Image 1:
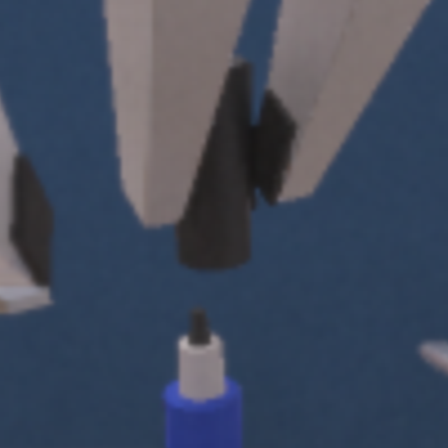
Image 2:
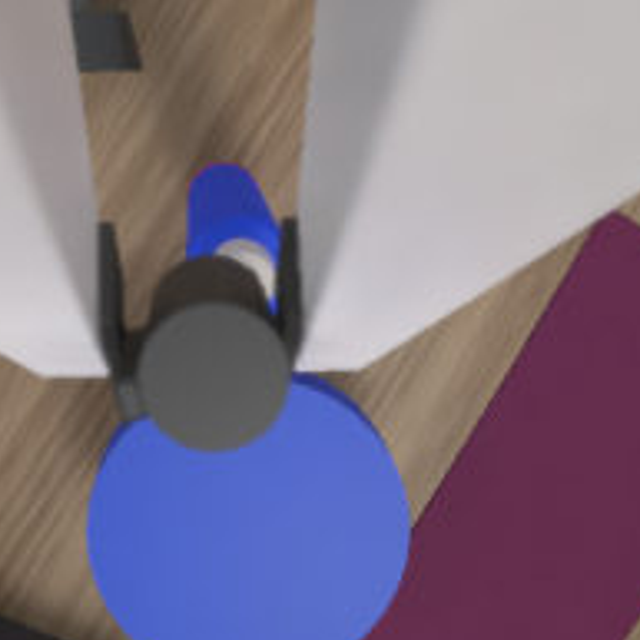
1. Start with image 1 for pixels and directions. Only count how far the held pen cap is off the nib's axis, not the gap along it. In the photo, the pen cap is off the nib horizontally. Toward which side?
The right side

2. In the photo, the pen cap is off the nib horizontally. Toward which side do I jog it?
The left side

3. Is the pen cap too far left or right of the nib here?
right

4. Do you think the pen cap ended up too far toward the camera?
No

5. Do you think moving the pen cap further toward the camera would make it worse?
No

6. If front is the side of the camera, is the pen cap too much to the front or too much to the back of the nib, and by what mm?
Too much to the back, 2.8 mm.
